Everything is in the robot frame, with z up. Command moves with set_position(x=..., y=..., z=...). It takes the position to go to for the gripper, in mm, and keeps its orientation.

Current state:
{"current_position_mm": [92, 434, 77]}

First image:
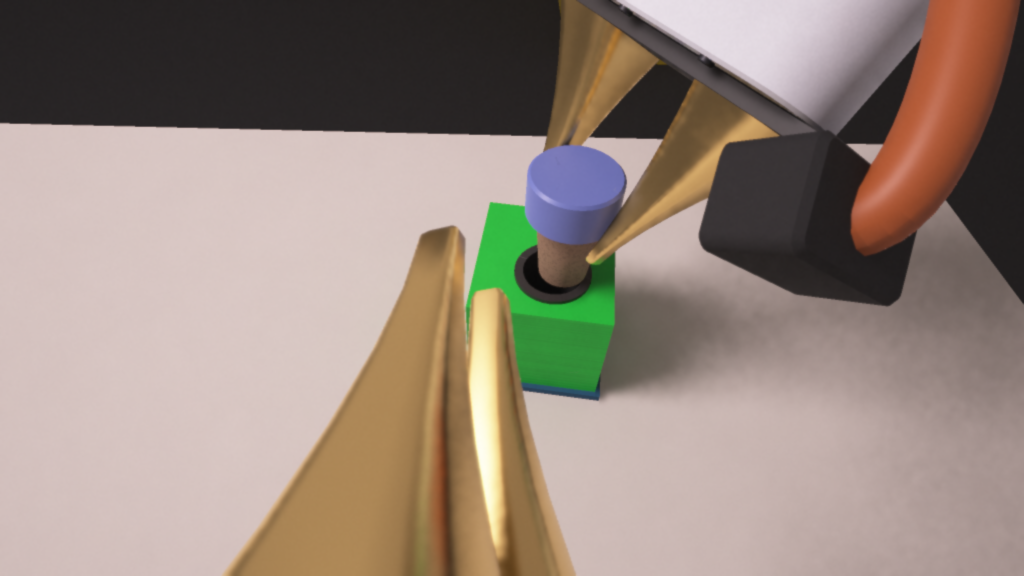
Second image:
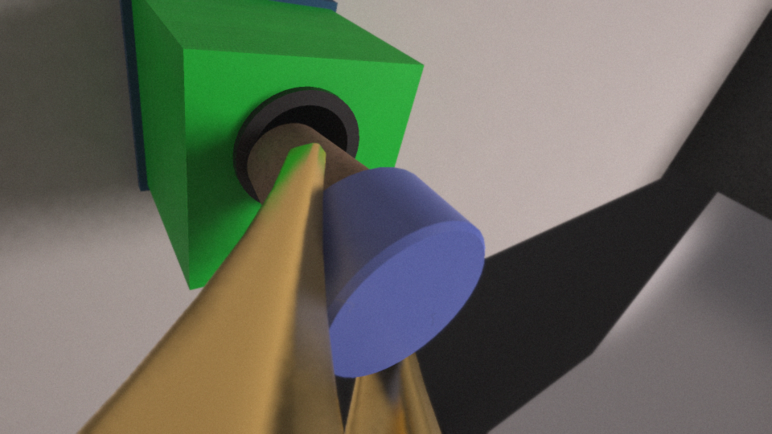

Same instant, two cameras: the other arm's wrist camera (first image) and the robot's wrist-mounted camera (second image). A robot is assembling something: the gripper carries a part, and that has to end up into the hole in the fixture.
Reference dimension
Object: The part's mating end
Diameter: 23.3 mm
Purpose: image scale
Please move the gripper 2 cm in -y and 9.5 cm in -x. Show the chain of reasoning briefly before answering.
Now at [92, 434, 77]
Move by [-95, -20, 0]
x: 92 - 95 = -3
y: 434 - 20 = 414
z: 77 + 0 = 77
Answer: set_position(x=-3, y=414, z=77)

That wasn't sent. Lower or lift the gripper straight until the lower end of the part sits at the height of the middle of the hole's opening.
set_position(x=92, y=434, z=77)
